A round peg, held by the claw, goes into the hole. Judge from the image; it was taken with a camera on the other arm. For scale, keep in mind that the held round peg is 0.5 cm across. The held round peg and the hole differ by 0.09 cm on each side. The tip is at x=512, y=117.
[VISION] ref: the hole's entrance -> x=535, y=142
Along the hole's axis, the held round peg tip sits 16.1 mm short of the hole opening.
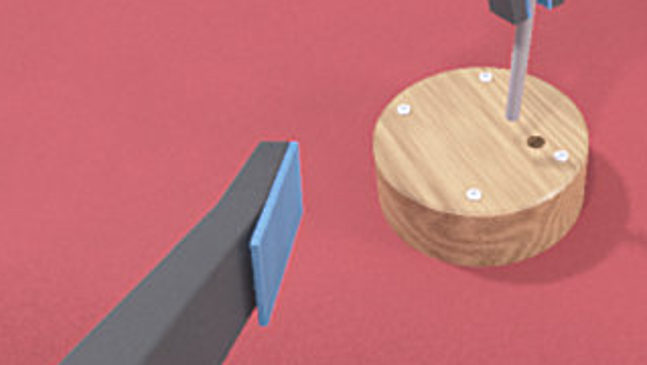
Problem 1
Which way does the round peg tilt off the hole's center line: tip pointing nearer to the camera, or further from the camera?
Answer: nearer

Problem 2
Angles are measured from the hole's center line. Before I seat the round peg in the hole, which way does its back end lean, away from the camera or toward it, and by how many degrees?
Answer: Away from the camera, by 7 degrees.

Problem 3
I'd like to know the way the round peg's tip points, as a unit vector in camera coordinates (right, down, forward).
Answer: [-0.06, 0.78, 0.62]

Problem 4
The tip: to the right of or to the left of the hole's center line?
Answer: left

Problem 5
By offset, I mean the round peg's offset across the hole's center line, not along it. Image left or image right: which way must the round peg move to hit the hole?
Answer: Image right

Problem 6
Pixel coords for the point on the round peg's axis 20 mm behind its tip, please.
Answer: x=518, y=65

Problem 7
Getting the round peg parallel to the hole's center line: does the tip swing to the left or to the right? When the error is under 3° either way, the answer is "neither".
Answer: right

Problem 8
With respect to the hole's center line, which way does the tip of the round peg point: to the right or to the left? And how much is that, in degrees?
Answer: 5° left

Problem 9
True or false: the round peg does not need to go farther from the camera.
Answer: False

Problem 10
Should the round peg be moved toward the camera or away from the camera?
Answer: away from the camera

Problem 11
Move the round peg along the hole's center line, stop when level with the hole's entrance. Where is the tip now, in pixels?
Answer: x=511, y=152

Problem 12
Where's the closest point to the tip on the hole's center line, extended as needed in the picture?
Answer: x=537, y=107

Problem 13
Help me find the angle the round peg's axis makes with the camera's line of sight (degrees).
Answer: 55

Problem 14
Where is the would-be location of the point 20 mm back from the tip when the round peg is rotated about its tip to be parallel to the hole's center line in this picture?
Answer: x=513, y=70
